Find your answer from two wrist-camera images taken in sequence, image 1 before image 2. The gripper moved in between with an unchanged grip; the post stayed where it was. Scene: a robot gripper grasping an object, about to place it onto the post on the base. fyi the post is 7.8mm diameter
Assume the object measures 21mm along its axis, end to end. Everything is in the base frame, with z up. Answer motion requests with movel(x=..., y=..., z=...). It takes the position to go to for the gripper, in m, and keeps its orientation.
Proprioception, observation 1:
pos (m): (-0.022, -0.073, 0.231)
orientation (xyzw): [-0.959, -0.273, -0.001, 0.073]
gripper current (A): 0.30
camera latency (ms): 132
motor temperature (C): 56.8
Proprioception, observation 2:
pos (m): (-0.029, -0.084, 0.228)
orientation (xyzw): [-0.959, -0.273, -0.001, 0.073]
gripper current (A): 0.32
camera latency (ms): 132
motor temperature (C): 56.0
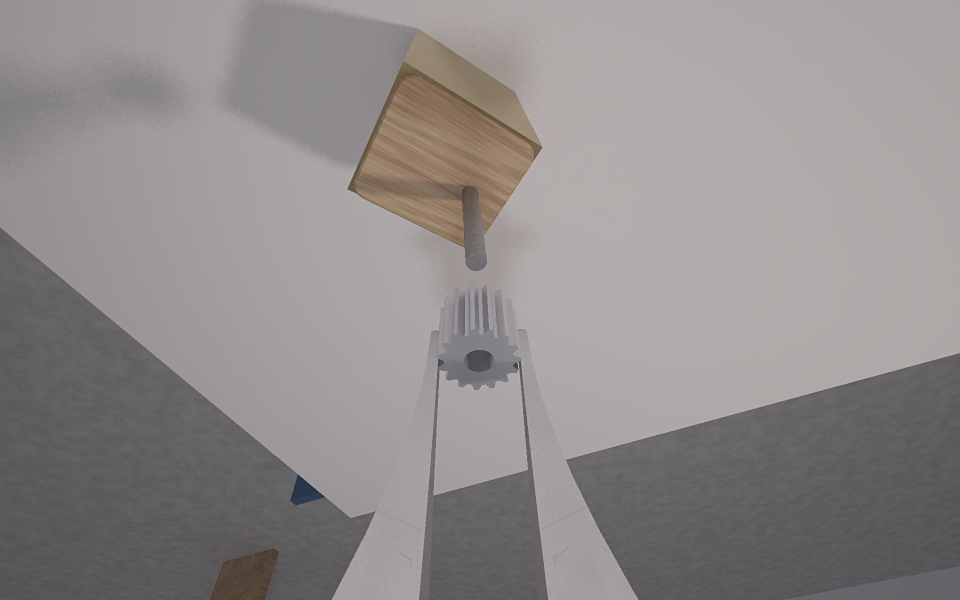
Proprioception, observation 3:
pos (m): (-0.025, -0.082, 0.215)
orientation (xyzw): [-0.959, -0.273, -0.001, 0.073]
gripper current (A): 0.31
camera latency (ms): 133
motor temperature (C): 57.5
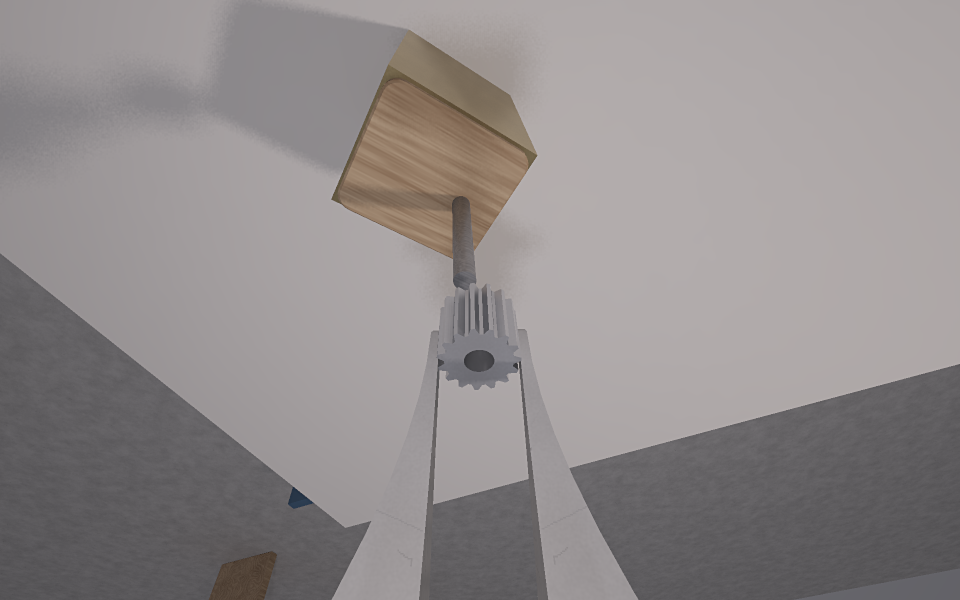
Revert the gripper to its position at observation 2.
movel(x=-0.029, y=-0.084, z=0.228)
